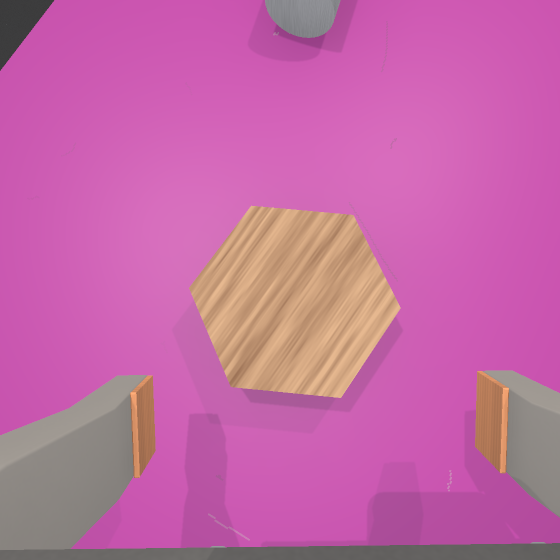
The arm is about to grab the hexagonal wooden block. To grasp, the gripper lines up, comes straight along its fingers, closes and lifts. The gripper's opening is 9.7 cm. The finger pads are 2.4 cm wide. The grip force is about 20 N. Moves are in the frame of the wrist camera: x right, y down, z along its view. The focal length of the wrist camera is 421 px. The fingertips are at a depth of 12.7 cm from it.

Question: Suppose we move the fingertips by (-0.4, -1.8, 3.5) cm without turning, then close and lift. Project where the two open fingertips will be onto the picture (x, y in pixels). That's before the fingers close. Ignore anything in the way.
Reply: (172, 337) and (424, 334)

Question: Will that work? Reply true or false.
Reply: true

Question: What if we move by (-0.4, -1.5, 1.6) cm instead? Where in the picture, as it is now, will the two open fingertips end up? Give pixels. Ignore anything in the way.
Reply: (155, 354) and (440, 350)

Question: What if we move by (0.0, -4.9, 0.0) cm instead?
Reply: (154, 250) and (475, 246)

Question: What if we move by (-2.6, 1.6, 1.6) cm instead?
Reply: (93, 445) and (378, 442)
